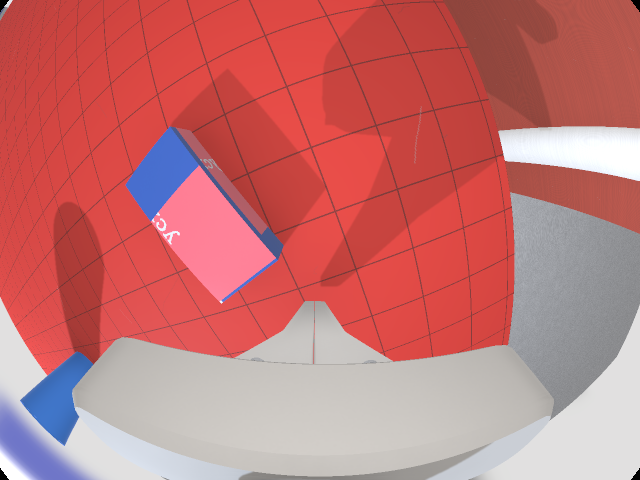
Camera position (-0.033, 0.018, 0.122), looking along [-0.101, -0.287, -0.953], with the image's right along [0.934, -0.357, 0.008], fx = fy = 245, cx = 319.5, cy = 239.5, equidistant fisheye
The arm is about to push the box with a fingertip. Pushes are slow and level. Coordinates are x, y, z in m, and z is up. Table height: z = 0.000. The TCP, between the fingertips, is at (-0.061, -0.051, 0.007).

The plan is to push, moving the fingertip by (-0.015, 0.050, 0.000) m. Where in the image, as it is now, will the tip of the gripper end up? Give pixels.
(250, 232)

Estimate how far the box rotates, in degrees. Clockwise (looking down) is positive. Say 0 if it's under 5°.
-7

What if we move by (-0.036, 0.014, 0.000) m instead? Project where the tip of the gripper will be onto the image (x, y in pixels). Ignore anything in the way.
(247, 302)

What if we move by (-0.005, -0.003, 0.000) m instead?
(308, 311)
